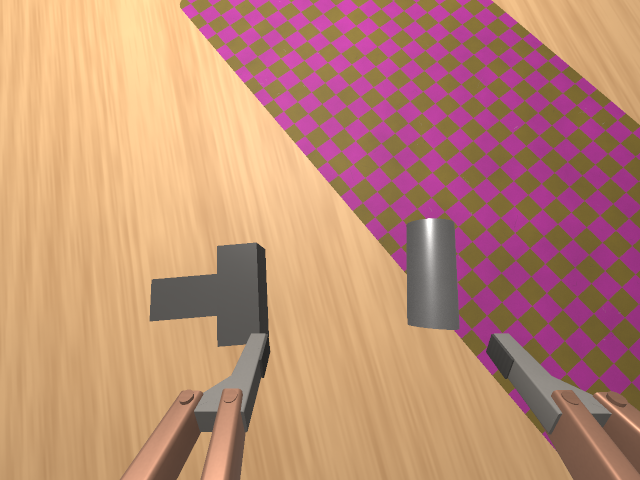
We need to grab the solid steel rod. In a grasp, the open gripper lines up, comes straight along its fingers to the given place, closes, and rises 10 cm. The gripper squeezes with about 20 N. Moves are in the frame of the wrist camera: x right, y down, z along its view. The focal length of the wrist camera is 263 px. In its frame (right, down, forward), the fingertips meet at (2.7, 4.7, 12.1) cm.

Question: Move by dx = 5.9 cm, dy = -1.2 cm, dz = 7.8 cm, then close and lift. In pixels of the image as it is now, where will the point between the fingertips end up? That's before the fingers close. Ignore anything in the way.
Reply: (432, 286)

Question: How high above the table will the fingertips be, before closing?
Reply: 1.9 cm

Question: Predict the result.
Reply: It's held firmly, and lifts cleanly.

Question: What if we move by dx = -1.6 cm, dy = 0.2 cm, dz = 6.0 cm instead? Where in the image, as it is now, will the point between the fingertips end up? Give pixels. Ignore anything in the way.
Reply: (335, 311)

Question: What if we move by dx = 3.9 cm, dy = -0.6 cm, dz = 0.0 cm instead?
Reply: (463, 330)
